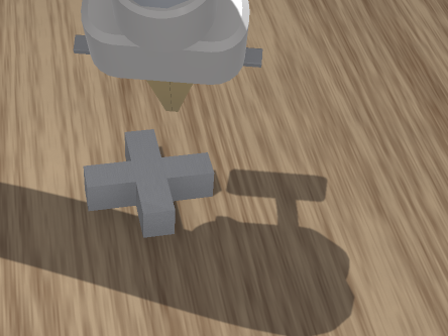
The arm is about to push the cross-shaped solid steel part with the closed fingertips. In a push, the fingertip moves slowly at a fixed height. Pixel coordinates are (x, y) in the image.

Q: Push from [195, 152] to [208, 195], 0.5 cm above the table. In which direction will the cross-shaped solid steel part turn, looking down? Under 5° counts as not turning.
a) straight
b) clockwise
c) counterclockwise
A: b

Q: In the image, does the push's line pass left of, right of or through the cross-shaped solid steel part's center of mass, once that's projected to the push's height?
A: Right of it

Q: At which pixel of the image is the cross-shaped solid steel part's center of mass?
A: [148, 181]
